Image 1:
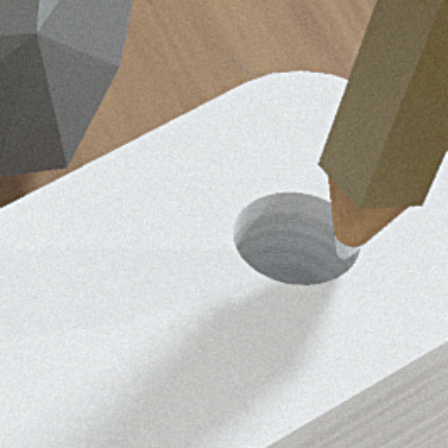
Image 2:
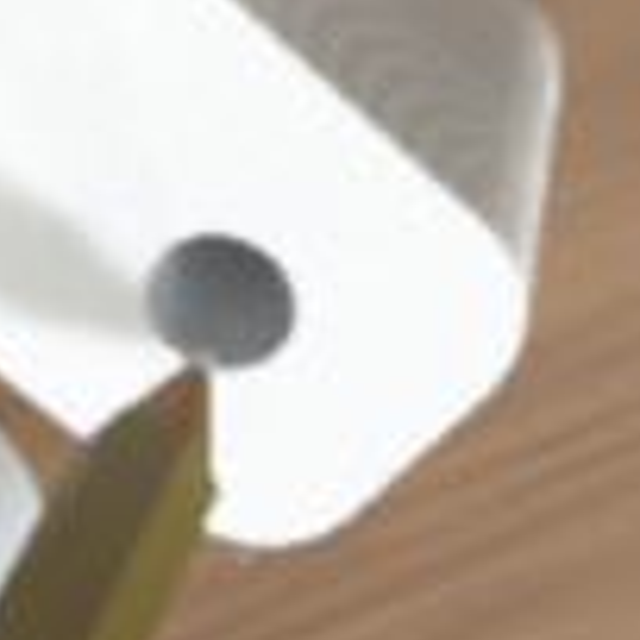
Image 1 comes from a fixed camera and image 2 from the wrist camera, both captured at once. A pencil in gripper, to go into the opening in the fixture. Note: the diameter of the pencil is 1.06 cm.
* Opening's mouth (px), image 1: (296, 237)
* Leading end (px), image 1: (343, 254)
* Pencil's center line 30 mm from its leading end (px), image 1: (430, 37)
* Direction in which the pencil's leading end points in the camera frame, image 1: [0.00, 0.53, 0.85]
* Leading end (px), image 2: (206, 355)
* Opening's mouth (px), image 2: (220, 303)
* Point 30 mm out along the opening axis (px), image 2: (139, 539)
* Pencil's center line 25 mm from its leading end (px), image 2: (97, 570)
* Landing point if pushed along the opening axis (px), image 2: (207, 354)
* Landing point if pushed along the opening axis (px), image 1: (342, 255)
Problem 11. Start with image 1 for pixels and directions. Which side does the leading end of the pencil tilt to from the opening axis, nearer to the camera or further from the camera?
Further
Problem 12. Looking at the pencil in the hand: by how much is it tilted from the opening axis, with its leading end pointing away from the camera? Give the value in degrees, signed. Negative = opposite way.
7
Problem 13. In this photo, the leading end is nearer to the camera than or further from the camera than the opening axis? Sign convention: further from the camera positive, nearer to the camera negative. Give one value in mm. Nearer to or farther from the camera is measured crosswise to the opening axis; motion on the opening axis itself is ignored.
-1.0
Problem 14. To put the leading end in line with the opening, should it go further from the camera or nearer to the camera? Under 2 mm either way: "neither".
neither
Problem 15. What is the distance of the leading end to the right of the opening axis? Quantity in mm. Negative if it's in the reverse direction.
4.3
